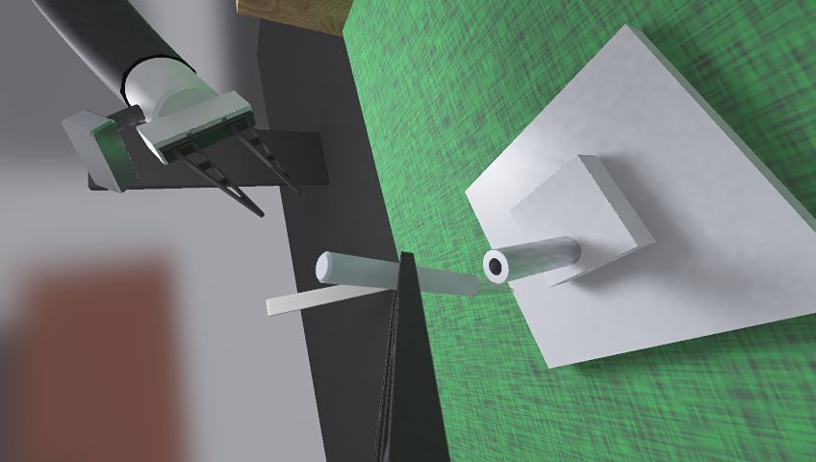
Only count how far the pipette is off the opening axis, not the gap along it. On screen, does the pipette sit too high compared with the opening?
No
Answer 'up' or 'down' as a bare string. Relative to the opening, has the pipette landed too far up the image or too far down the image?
down
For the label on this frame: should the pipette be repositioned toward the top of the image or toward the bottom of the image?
Top
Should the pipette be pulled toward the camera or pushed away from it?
pushed
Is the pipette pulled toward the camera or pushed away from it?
pulled
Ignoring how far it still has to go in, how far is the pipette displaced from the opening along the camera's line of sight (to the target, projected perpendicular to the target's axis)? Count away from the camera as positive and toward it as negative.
-16.1 mm
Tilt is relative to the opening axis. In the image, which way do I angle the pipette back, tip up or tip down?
Tip up
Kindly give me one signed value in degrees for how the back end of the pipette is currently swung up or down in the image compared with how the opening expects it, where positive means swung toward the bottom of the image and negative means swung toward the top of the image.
-13°
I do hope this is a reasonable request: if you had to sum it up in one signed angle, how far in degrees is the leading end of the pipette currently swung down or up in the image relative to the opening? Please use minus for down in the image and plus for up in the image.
-13°
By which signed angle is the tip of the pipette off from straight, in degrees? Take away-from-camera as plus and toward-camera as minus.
+13°
